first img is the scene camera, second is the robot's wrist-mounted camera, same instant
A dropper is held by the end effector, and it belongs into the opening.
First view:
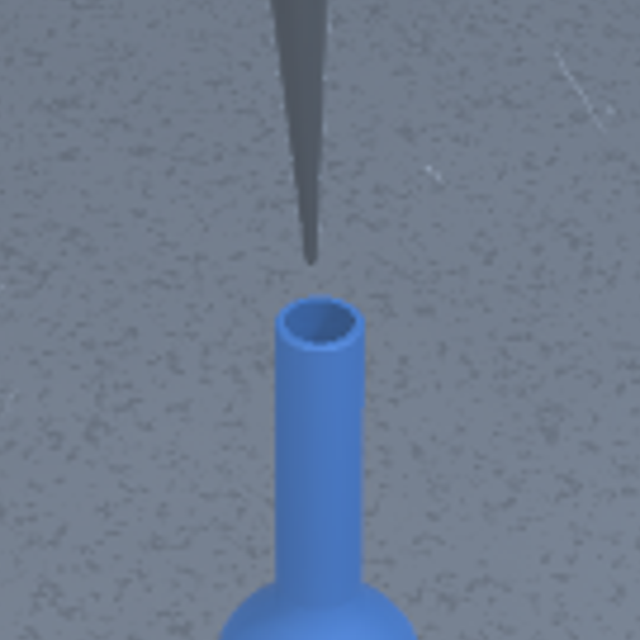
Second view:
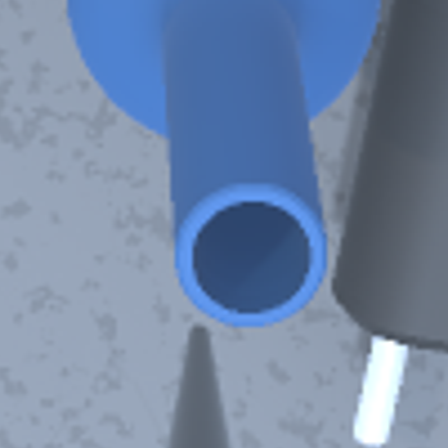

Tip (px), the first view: (310, 260)
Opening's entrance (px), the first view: (319, 321)
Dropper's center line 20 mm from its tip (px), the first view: (305, 140)
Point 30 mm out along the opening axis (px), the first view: (320, 143)
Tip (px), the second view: (199, 334)
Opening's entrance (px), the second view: (251, 258)
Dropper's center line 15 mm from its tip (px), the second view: (199, 414)
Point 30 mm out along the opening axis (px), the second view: (268, 421)
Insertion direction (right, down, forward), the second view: [-0.03, -0.59, 0.80]
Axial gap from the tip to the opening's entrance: 13.8 mm
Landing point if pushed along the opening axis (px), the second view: (194, 263)
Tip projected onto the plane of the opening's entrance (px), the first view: (310, 341)
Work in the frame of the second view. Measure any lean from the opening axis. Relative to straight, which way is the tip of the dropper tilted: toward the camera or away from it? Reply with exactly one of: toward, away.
away
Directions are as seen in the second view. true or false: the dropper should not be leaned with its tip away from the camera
true
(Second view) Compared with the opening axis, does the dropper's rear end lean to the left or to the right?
Left
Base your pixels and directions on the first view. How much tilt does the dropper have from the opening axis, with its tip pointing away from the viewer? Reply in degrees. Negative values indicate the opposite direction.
+1
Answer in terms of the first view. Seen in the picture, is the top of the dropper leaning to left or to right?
left
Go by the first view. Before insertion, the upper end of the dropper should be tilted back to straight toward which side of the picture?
Right
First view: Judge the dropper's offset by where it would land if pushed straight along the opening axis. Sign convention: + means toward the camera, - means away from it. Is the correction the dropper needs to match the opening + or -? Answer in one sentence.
The correction is -.
